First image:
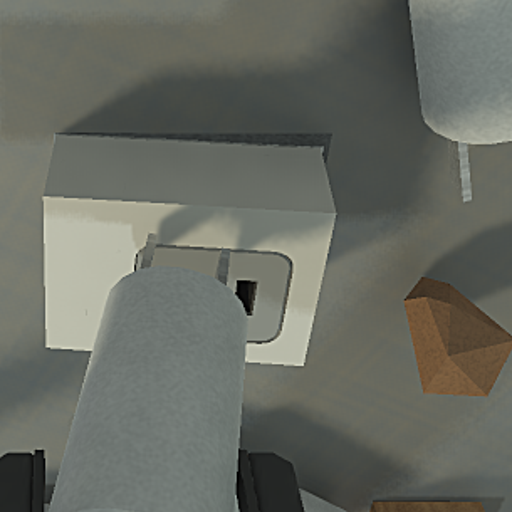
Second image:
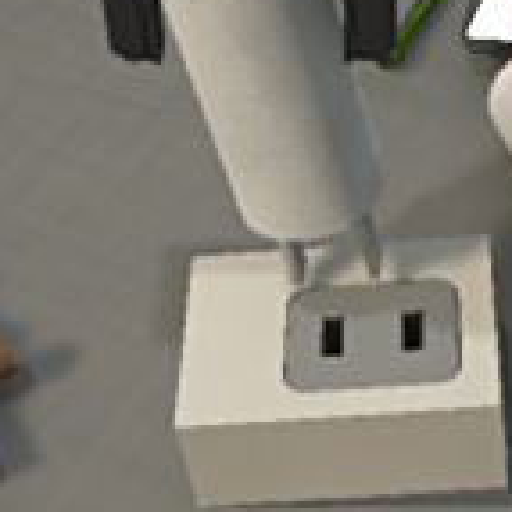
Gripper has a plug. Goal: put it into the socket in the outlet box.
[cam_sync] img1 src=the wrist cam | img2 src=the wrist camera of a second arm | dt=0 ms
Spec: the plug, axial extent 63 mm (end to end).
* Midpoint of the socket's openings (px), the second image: [372, 333]
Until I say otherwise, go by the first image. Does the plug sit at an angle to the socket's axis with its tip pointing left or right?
Right
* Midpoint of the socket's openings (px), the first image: [209, 295]
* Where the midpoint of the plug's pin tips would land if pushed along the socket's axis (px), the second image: [341, 282]
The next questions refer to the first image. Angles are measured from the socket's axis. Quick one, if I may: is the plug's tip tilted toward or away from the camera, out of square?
Away
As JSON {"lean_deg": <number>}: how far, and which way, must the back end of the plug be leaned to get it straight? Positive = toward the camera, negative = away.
{"lean_deg": -2}
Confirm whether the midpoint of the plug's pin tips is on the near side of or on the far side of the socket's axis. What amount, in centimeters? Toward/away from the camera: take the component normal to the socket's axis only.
1.2 cm to the near side
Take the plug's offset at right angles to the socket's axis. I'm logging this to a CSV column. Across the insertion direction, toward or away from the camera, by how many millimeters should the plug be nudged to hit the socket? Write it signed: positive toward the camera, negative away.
-12
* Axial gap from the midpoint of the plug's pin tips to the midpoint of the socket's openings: 0.3 cm
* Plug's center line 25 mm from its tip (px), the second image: [300, 154]
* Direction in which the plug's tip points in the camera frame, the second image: [0.21, 0.67, 0.71]
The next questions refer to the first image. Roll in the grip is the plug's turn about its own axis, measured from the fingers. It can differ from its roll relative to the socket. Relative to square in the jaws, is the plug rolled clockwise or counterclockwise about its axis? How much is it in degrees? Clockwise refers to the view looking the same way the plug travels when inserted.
5° clockwise
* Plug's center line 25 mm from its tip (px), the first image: [169, 353]
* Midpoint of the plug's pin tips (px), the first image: [186, 253]
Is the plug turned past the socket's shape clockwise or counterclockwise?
clockwise
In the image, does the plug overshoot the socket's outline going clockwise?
Yes.
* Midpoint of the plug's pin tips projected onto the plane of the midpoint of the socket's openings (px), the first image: [186, 244]
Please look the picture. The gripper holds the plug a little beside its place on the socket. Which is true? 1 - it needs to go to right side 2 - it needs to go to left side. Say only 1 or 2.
1
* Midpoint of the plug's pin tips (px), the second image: [339, 271]
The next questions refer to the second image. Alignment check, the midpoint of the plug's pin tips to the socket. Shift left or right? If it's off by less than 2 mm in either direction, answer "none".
Right
